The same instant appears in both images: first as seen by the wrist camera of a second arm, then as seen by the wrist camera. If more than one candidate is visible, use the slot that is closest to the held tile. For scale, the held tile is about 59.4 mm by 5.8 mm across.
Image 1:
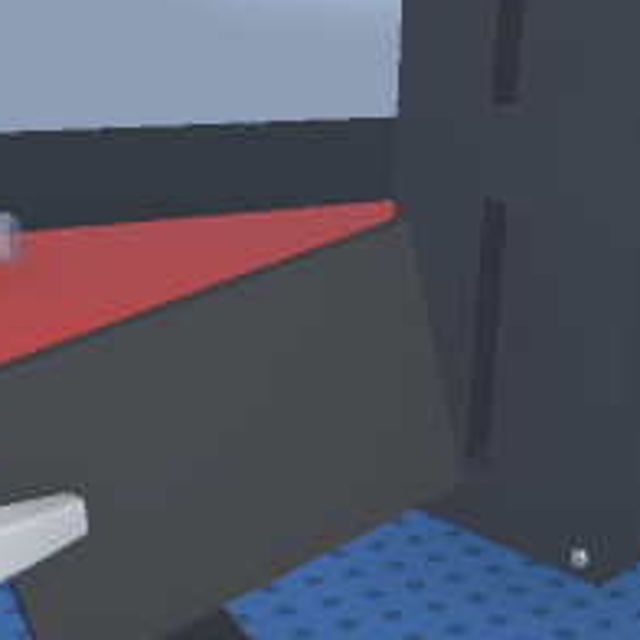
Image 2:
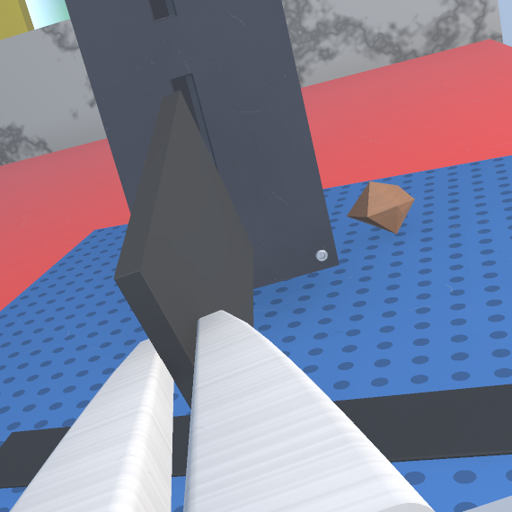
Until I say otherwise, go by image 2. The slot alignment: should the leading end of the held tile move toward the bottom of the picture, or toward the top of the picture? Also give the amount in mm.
0.0 mm

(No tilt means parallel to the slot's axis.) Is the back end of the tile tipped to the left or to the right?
left

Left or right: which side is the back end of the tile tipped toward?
Left

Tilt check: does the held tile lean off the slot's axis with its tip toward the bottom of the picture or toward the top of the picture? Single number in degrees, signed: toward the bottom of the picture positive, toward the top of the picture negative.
-15.7

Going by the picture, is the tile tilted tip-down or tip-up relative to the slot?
tip-up

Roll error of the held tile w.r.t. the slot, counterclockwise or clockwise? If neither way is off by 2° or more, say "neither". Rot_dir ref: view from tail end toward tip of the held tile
Counterclockwise

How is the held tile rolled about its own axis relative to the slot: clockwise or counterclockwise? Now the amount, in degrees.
8.7° counterclockwise
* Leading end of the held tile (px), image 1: (430, 355)
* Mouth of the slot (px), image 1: (484, 339)
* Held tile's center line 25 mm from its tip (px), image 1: (331, 399)
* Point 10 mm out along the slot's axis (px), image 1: (454, 348)
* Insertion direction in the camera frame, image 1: [0.64, -0.27, 0.72]
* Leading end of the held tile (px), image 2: (210, 176)
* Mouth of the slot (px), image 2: (205, 166)
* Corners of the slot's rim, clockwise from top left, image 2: (171, 81), (191, 75), (236, 245), (217, 250)
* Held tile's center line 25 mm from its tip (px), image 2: (206, 216)
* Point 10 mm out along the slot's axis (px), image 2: (208, 171)
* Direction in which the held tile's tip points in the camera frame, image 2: [0.09, -0.56, 0.83]
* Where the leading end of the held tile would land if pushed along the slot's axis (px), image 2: (205, 166)
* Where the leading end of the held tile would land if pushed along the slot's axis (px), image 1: (484, 339)
